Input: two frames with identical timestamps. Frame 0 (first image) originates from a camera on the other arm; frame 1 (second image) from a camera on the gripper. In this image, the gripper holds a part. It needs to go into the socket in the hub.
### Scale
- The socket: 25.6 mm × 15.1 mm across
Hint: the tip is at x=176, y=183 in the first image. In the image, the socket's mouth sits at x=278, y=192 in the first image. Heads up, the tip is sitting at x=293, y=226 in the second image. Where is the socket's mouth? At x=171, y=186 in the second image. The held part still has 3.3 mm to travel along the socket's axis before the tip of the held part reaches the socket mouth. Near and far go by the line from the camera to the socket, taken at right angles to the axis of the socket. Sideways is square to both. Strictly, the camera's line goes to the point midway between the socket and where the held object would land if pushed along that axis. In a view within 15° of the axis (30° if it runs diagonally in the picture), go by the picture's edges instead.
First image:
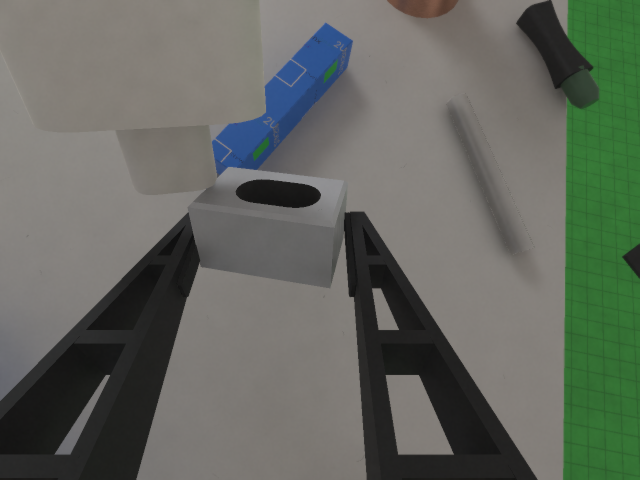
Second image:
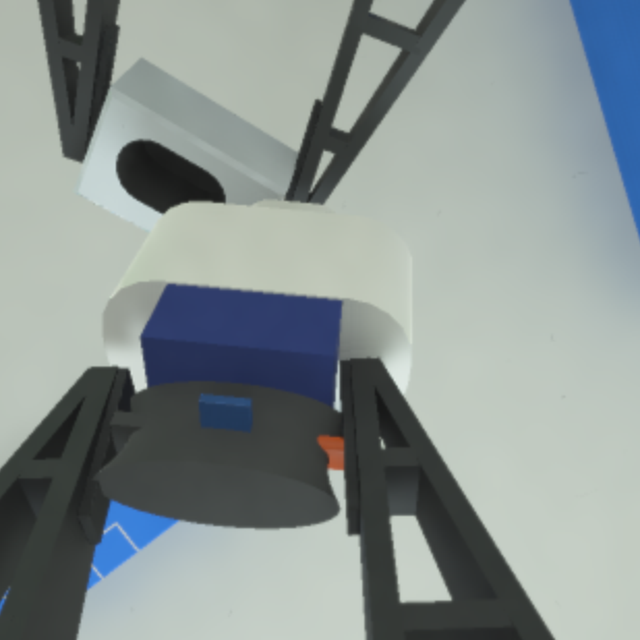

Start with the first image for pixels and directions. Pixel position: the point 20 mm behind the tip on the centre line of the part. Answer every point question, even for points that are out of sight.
x=160, y=111
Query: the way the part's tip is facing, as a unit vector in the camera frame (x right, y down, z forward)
[-0.03, 0.81, 0.58]
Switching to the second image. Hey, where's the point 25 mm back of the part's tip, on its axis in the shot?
x=277, y=283
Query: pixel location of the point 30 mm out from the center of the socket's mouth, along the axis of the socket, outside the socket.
x=130, y=250
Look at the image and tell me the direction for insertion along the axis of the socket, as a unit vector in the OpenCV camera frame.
[0.10, -0.65, 0.76]
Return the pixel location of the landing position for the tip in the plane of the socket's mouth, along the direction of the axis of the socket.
x=295, y=219
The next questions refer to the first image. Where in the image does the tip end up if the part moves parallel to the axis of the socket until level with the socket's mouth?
x=179, y=194
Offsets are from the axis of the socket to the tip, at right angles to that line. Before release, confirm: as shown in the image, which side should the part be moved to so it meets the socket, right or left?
Right
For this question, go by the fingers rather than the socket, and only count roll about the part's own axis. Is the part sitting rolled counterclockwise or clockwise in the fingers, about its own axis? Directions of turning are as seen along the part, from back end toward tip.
clockwise
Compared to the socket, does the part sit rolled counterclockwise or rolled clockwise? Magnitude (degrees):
27 degrees counterclockwise
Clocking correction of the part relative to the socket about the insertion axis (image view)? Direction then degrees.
CW 27 deg
